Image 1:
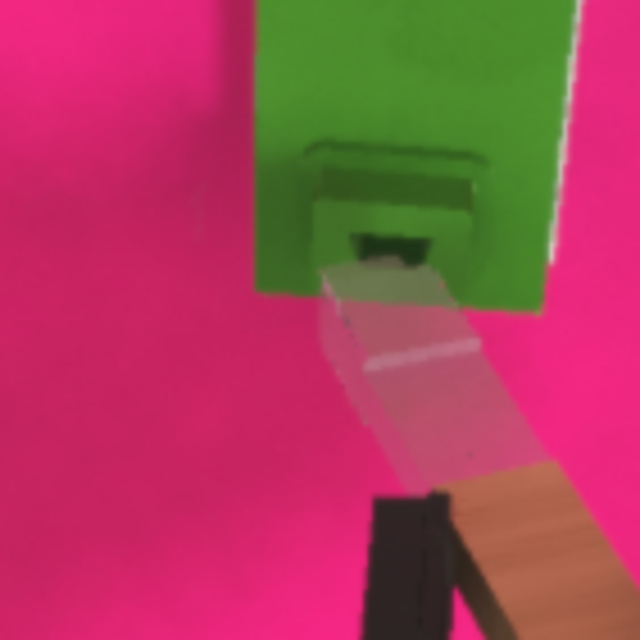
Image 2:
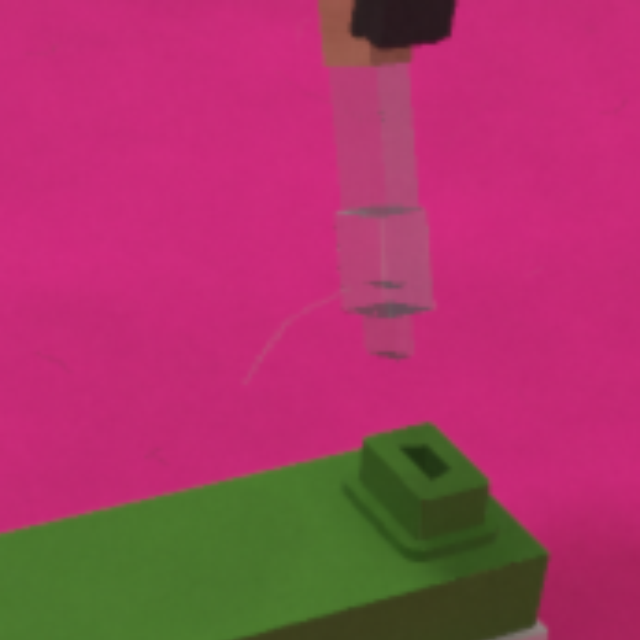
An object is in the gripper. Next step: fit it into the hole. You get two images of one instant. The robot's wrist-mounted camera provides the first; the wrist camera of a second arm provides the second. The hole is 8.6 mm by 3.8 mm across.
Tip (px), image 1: [357, 273]
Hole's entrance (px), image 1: [390, 251]
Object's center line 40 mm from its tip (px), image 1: [528, 559]
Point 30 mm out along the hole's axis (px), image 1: [371, 434]
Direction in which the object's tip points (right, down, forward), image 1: [-0.39, -0.60, 0.70]
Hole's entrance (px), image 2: [426, 460]
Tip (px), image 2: [391, 354]
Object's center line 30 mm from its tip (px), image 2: [370, 90]
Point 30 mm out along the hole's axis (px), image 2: [457, 247]
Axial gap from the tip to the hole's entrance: 18.6 mm
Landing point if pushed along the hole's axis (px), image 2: [375, 484]
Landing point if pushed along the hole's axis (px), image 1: [370, 169]
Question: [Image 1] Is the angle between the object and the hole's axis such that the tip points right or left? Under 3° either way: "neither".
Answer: Left
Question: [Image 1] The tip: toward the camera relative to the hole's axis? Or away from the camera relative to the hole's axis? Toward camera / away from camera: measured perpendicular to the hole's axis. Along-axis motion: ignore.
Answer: Toward
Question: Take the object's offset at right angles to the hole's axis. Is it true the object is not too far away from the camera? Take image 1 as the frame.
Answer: Yes
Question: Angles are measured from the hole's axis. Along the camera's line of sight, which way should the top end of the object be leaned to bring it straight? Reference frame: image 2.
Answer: Toward the camera
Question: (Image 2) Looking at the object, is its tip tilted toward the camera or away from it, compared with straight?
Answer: toward
